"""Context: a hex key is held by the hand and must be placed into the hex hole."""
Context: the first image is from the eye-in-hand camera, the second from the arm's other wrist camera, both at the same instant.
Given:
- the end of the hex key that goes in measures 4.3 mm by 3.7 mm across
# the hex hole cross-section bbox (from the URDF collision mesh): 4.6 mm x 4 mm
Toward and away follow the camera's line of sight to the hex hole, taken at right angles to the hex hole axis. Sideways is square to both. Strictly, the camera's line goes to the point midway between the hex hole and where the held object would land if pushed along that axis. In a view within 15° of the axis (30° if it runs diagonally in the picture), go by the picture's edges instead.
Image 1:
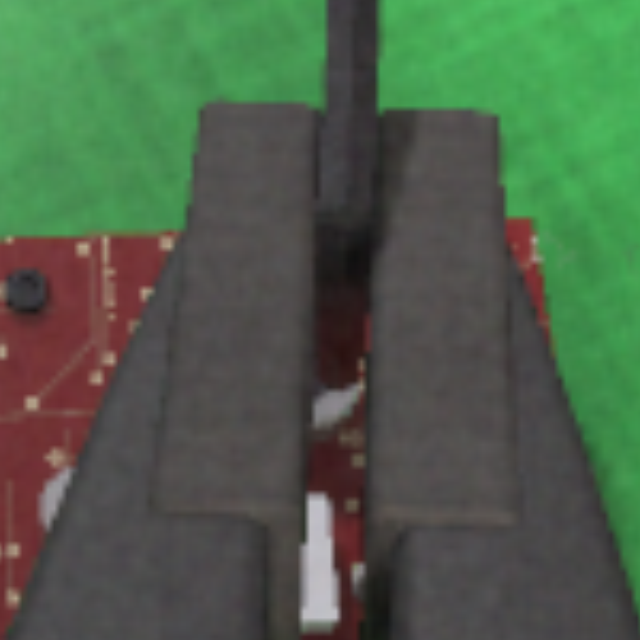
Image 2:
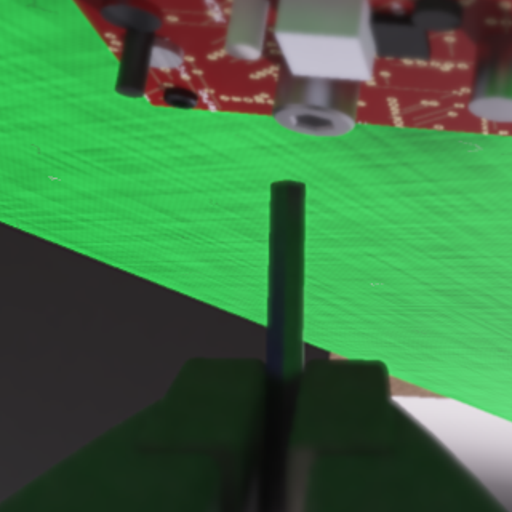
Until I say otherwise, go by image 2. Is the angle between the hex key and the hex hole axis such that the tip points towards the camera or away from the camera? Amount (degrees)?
1 deg away
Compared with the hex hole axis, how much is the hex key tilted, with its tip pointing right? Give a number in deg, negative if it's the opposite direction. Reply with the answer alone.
-7
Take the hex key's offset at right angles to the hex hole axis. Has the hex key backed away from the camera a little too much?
No
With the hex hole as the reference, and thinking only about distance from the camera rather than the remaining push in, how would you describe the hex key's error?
Closer to the camera than the target
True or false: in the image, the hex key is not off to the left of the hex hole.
False
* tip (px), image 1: (340,369)
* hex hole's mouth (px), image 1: (313,374)
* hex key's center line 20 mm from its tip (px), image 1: (343,290)
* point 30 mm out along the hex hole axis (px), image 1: (364,254)
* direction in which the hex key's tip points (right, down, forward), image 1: [-0.02, 0.52, 0.85]
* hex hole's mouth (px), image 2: (312,122)
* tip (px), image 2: (288,184)
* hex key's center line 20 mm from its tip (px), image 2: (284,371)
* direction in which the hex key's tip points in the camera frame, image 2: [0.01, -0.97, 0.24]
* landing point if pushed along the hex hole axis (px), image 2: (299,115)
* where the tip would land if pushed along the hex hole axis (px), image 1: (327,396)
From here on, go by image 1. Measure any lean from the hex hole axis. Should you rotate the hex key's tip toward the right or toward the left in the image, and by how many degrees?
Toward the left, 7°
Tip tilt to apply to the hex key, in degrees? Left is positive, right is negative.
+7°
